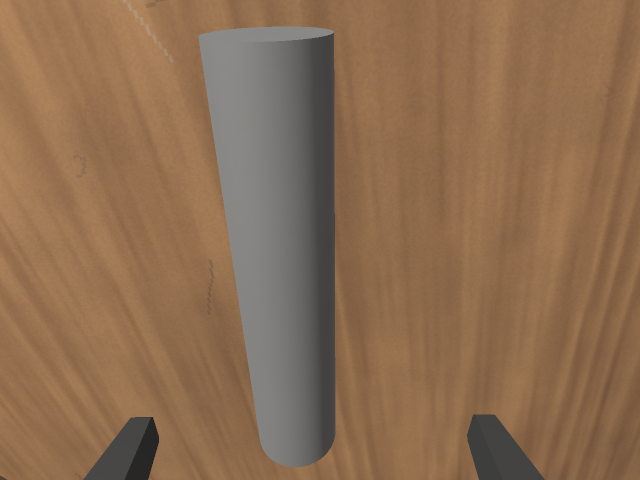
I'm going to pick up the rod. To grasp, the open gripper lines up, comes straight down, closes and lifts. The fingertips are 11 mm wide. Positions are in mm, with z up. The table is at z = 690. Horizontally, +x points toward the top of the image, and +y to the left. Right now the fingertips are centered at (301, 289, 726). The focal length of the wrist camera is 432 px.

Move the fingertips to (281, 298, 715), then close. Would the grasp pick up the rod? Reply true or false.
false
